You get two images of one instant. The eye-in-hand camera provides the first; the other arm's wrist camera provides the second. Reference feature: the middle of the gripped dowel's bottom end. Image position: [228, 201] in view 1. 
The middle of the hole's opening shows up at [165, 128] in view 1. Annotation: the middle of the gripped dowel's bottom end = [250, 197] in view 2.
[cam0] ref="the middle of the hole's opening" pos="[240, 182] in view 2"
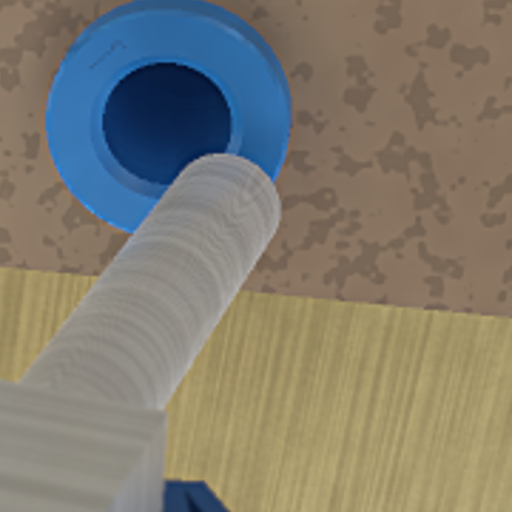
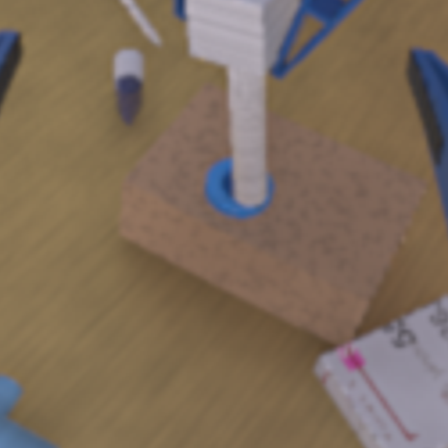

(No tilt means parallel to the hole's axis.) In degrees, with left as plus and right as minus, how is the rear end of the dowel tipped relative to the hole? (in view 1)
+10°

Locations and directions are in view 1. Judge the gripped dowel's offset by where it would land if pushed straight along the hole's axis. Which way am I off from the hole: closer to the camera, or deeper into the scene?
Deeper into the scene.

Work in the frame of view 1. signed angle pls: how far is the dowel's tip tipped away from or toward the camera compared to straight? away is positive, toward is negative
-2°

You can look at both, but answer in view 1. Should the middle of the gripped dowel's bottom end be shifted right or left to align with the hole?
left

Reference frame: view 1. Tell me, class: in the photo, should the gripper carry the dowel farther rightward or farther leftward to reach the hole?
It should carry it farther leftward.
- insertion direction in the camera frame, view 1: [0.20, -0.39, 0.90]
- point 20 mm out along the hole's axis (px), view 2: [248, 141]
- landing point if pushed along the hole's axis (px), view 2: [249, 202]
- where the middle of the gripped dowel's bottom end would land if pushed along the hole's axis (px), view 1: [230, 191]

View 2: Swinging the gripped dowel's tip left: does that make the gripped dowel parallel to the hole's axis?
yes

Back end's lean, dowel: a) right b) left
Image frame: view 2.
b
